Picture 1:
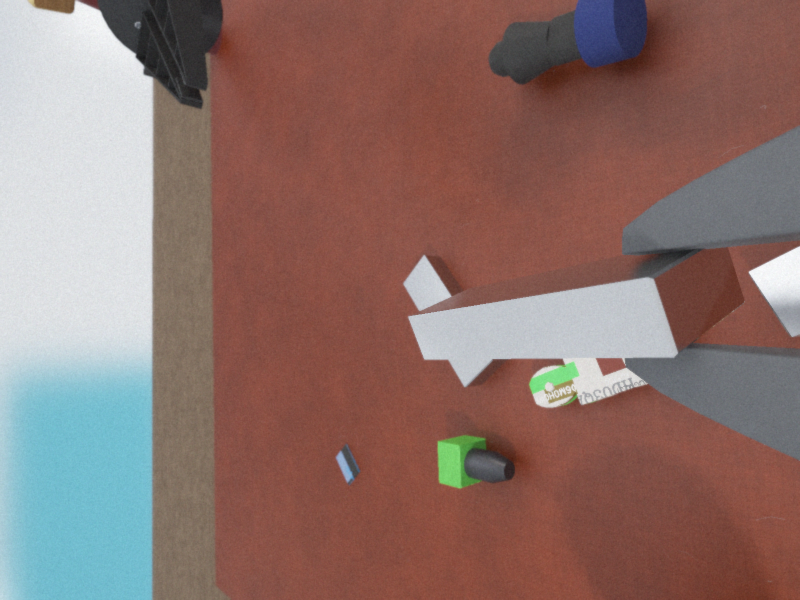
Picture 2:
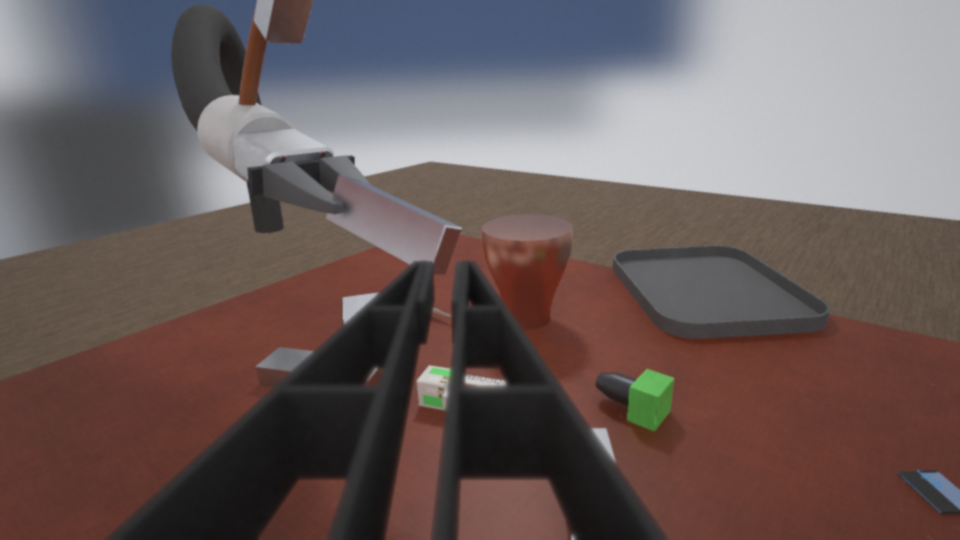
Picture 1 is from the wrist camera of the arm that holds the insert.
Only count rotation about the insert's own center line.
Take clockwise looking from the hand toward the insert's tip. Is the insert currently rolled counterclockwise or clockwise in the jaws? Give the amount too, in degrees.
19.6° counterclockwise
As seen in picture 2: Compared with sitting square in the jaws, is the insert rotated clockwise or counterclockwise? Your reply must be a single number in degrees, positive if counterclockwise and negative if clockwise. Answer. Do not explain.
-19.6
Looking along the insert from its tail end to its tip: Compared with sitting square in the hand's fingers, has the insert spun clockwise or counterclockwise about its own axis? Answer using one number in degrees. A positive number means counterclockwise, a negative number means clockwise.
19.6
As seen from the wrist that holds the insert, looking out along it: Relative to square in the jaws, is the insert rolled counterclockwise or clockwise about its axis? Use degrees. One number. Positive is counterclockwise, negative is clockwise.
19.6
